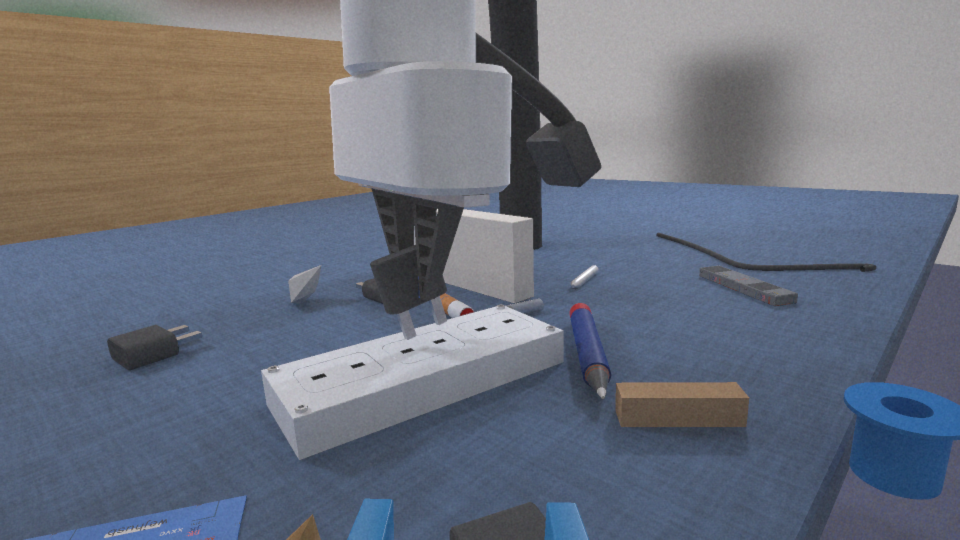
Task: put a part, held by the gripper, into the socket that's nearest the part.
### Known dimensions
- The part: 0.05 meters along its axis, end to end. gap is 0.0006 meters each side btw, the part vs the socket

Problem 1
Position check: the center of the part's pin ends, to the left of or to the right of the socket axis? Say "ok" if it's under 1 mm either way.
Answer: right

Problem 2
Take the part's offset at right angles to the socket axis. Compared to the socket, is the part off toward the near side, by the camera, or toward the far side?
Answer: Toward the far side, 4.5 mm.

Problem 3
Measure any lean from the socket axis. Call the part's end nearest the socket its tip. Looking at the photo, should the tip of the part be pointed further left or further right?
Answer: It should be pointed further left.

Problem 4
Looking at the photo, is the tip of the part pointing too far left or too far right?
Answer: It's pointing too far right.

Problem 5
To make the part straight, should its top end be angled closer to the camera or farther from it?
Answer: It should be angled closer to the camera.

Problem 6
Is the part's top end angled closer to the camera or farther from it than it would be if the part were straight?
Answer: It's angled farther from the camera.

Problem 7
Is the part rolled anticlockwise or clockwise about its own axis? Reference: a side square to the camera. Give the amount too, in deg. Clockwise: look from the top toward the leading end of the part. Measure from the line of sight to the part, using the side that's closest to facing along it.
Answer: 23° anticlockwise

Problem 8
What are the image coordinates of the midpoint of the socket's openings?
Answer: [423, 346]

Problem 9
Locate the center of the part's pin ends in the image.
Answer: [426, 330]

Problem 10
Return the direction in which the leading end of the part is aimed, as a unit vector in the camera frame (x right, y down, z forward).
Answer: [0.27, 0.94, 0.22]

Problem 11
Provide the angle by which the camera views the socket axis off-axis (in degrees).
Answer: 67

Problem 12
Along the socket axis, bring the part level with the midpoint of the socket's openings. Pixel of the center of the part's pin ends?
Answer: [427, 342]

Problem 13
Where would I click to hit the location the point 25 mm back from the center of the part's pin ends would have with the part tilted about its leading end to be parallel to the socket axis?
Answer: [423, 291]

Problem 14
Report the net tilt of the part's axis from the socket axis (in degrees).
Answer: 13
